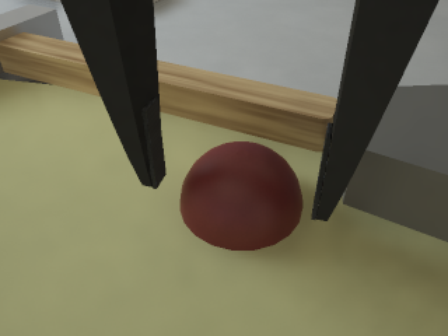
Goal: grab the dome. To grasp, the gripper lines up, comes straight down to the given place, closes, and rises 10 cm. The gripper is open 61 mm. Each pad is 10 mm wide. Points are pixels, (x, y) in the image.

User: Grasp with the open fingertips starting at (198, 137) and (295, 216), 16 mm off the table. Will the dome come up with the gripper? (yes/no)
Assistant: no
